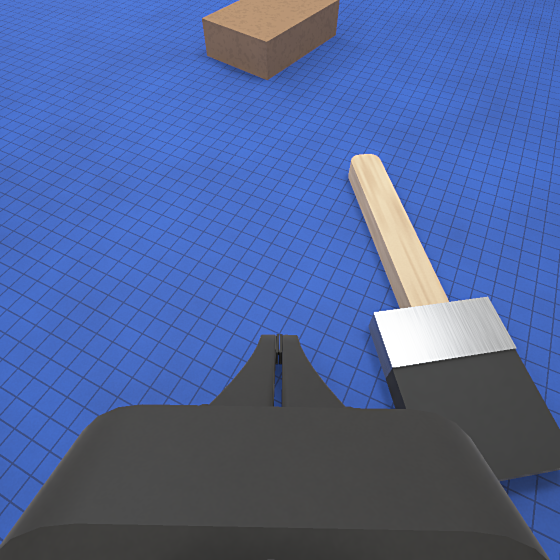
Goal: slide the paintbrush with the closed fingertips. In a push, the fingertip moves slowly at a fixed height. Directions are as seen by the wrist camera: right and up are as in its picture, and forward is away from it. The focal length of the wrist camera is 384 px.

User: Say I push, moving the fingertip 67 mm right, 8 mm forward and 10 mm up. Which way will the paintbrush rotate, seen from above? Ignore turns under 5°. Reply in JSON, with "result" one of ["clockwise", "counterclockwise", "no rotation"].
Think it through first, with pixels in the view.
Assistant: The push goes from [279, 339] to [424, 315].
In the view, it goes mostly right.
The center of mass is at [428, 315].
The push's line passes through the center of mass.
Pushing right, through the center of mass, slides it with almost no turn.
Answer: {"result": "no rotation"}

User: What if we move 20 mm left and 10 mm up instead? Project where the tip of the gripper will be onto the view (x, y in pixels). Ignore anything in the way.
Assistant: [234, 317]

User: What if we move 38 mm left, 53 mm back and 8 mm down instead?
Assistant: [153, 394]

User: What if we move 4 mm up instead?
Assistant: [279, 331]

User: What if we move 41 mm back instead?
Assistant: [279, 358]

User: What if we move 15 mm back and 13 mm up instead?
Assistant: [279, 312]
